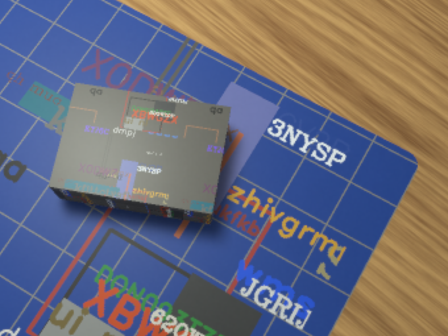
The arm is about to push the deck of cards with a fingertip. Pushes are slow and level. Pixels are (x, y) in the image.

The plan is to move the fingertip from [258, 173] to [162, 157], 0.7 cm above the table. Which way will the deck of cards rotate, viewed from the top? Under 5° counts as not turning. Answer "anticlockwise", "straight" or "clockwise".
straight
